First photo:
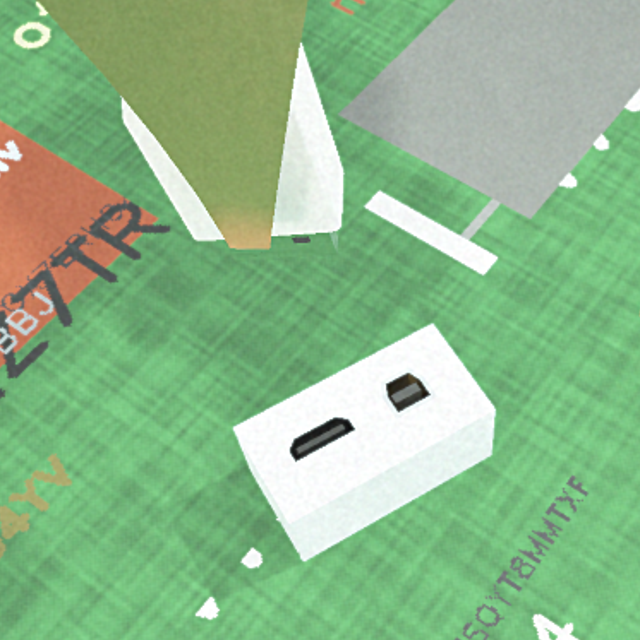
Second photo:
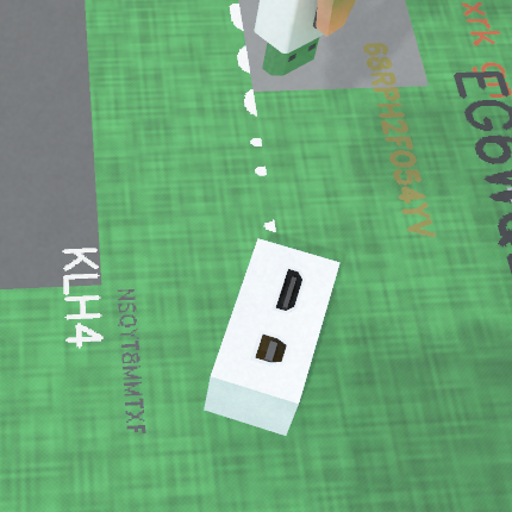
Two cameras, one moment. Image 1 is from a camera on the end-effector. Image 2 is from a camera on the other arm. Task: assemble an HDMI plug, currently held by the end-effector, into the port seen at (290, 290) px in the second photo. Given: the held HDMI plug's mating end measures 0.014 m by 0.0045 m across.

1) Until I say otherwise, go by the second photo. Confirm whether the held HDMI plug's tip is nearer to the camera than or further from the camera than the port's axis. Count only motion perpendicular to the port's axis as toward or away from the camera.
Further

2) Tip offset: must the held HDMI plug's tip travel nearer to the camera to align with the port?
Yes

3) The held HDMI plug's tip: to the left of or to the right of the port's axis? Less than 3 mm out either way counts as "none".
Left

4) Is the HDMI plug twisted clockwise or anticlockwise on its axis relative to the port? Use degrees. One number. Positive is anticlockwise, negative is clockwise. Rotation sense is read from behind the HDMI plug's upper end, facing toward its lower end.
-32

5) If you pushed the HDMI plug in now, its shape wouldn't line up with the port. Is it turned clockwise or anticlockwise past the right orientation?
It's turned clockwise past it.

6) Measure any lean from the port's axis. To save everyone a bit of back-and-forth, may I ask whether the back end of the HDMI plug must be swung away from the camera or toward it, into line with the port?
Toward
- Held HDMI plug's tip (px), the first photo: [287, 244]
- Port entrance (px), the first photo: [320, 436]
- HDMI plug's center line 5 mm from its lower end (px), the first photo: [278, 223]
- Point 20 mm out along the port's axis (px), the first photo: [308, 391]
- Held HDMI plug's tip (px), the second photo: [291, 63]
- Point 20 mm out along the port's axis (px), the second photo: [301, 253]
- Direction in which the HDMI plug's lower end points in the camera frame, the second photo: [-0.07, 0.56, 0.82]
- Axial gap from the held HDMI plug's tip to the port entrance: 85.4 mm
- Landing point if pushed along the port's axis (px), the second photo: [245, 271]
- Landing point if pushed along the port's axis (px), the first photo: [345, 494]
